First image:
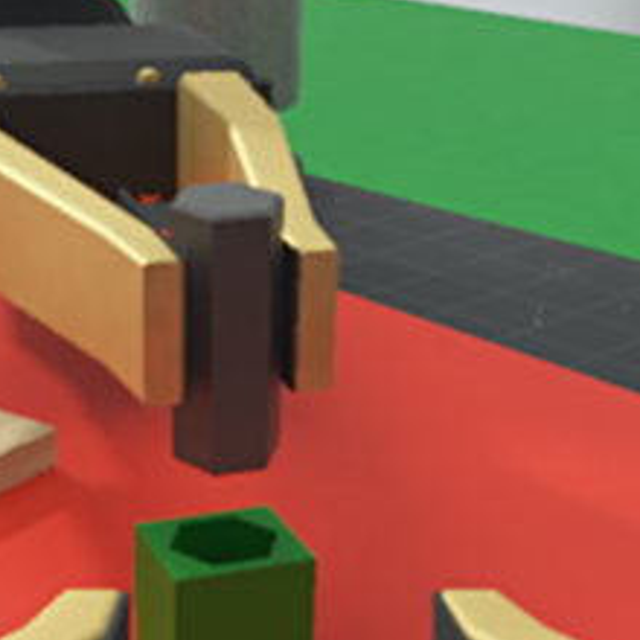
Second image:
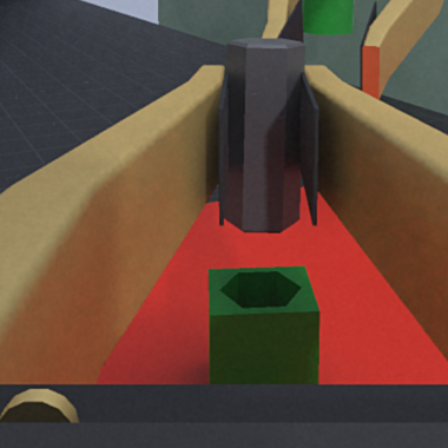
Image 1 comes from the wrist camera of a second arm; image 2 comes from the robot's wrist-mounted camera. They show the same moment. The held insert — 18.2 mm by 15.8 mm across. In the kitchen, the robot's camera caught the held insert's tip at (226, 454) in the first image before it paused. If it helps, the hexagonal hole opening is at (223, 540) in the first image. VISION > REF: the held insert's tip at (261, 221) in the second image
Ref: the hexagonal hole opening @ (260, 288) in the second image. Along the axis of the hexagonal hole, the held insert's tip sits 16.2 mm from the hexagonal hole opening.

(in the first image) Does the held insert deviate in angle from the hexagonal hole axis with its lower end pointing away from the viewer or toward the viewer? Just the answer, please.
away
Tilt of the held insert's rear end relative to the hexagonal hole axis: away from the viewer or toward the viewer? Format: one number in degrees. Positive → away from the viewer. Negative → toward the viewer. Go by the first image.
-3
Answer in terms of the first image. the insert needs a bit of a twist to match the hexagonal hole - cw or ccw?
ccw
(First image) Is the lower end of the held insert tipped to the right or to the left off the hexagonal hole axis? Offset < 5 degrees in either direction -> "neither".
neither
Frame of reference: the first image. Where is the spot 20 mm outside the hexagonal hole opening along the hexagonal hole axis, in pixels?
(225, 430)
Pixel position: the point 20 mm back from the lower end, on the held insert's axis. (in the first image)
(226, 340)
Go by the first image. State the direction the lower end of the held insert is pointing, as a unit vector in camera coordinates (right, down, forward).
[-0.01, 0.88, 0.48]
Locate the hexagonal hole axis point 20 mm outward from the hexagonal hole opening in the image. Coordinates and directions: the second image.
(260, 209)
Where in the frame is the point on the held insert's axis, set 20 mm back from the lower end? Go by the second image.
(263, 139)
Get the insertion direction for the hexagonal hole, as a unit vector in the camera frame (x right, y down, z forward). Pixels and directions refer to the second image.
[0.00, 0.99, 0.14]
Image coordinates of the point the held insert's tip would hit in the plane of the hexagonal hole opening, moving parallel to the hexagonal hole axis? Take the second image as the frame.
(261, 285)
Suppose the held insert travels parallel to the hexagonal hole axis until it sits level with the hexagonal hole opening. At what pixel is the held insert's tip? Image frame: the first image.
(225, 544)
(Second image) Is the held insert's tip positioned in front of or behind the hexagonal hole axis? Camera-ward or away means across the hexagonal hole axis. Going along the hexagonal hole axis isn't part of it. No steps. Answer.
behind
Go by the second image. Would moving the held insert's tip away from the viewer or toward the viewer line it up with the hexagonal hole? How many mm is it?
1.4 mm toward
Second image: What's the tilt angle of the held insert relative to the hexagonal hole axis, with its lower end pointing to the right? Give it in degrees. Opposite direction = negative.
-1
